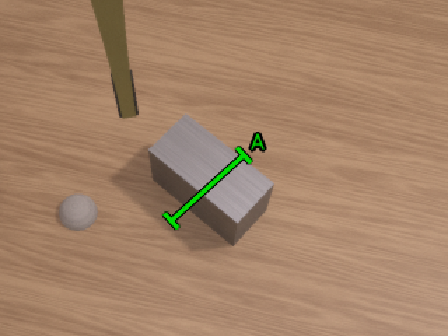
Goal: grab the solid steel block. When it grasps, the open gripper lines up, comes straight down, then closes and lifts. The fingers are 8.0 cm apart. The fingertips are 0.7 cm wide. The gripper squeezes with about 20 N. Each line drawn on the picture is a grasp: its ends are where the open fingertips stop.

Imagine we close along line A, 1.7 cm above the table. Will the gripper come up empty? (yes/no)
no
